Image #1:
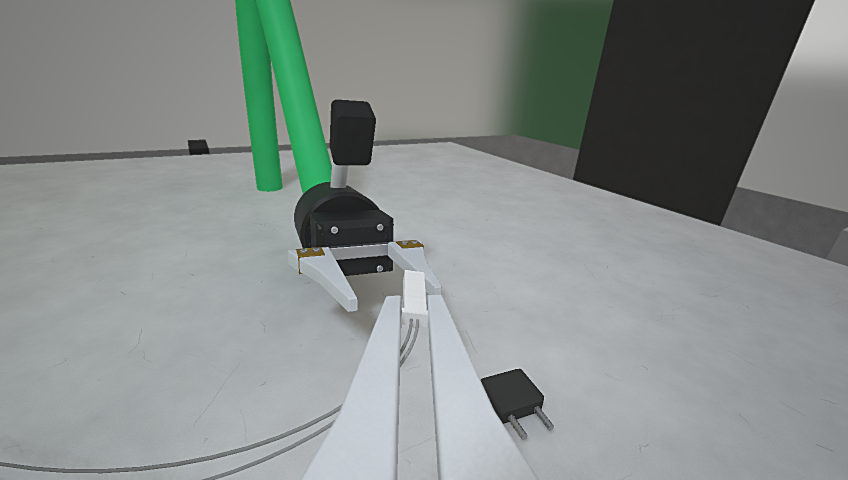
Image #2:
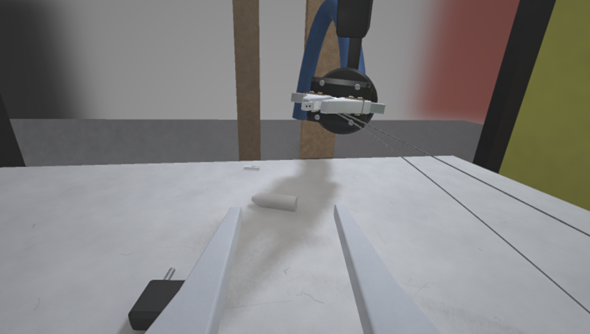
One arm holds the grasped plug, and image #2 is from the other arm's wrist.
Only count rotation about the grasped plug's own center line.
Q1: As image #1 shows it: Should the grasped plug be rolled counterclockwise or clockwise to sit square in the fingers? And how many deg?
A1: 10 degrees counterclockwise
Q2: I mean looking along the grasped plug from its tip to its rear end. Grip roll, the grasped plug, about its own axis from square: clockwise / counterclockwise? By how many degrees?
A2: 10 degrees counterclockwise
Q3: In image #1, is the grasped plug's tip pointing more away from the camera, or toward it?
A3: Away
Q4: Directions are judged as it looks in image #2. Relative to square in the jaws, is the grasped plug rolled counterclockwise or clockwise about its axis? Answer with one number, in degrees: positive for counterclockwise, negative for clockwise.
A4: 10
